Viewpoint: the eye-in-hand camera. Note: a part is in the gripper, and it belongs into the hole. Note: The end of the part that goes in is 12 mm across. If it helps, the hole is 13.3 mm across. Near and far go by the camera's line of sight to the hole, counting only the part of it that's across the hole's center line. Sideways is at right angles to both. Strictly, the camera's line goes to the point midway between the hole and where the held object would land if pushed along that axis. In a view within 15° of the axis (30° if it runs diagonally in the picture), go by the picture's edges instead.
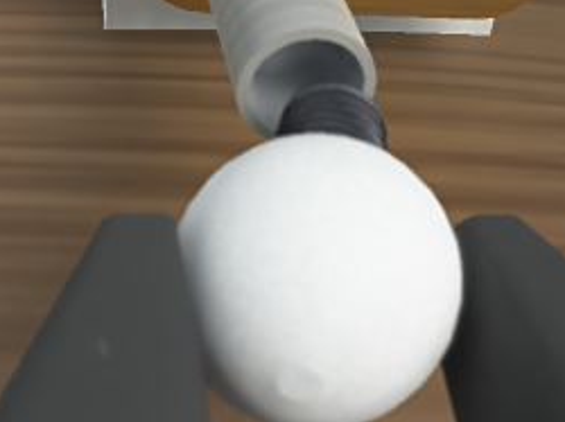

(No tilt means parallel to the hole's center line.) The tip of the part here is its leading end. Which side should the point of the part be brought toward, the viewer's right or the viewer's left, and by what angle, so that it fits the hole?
The viewer's left, 13°
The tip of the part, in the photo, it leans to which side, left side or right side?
right
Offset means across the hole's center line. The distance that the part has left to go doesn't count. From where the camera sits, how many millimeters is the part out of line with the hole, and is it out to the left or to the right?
1.1 mm, to the right
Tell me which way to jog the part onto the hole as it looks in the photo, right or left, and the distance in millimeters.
Left, 1.1 millimeters
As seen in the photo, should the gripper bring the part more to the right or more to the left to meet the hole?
It should bring it more to the left.
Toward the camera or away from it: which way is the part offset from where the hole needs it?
Away
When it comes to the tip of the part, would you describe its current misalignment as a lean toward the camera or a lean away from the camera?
Away
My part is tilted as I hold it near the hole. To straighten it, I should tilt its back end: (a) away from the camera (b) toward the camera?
a
